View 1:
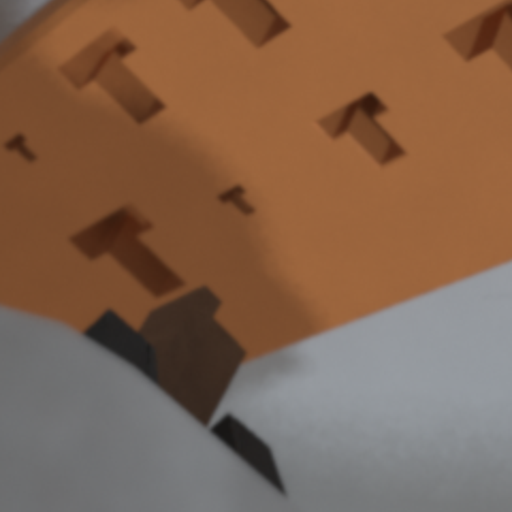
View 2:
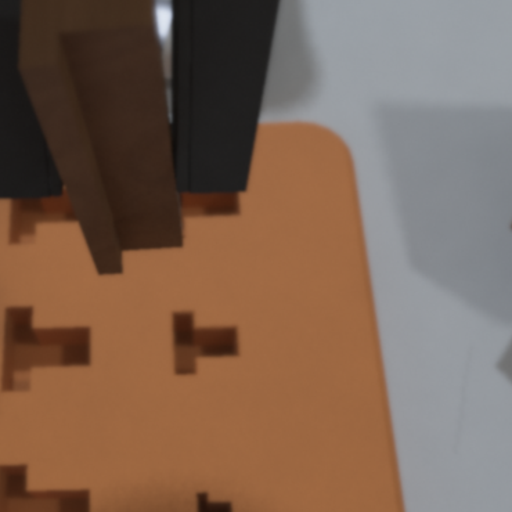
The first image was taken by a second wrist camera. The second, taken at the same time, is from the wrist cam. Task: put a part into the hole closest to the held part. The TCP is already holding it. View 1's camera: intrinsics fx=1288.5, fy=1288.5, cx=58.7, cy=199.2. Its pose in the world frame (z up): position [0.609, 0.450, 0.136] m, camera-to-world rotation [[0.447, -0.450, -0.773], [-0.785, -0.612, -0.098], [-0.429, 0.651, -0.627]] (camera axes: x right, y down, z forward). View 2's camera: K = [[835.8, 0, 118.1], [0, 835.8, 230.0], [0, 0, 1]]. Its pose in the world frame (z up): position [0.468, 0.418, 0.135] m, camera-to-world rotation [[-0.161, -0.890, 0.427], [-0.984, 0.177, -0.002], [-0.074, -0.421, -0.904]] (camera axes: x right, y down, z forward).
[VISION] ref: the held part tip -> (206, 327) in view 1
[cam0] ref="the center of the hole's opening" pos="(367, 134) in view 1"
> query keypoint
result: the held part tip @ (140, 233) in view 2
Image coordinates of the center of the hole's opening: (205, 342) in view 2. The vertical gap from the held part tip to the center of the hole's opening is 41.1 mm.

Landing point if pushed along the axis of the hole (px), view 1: (323, 93)
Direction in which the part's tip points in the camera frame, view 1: [0.46, -0.62, 0.64]
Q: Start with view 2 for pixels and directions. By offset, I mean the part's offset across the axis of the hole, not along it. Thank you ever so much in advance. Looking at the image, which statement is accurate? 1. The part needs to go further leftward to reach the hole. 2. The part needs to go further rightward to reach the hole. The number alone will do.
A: 2
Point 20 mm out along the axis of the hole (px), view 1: (319, 241)
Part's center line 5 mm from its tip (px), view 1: (187, 360)
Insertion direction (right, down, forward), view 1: [0.43, -0.65, 0.63]
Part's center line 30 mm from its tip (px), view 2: (100, 65)
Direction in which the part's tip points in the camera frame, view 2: [0.12, 0.42, 0.90]
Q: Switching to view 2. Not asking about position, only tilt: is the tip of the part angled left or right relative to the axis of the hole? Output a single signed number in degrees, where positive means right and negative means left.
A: 3
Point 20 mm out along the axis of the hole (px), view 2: (208, 295)
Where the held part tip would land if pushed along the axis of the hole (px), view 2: (153, 346)
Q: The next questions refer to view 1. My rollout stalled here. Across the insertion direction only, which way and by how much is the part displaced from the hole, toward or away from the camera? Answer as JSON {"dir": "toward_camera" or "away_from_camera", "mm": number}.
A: {"dir": "toward_camera", "mm": 3}
